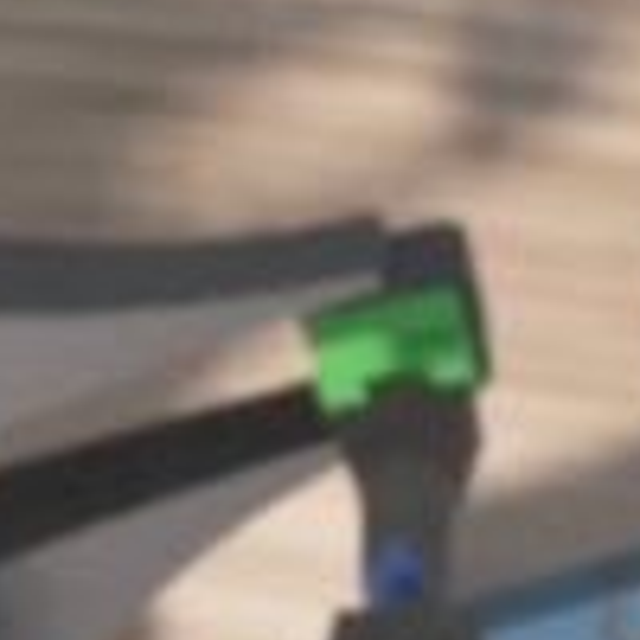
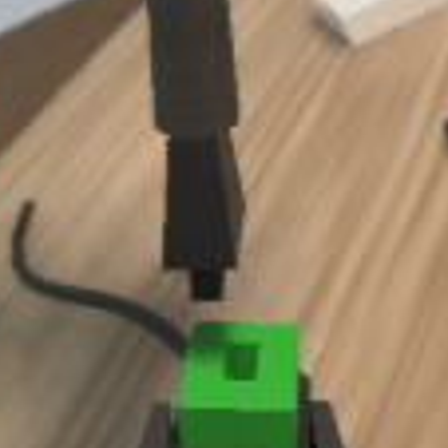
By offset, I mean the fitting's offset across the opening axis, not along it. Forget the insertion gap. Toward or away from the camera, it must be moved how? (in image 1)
Away from the camera

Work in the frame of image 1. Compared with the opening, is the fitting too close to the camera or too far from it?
Too close

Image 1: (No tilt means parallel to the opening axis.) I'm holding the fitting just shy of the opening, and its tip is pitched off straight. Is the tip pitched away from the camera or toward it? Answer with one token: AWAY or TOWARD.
AWAY

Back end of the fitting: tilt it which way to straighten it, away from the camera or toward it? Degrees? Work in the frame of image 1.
Away from the camera, 1.6°

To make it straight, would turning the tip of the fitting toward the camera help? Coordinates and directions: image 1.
Yes

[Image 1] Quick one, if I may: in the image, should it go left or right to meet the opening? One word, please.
left
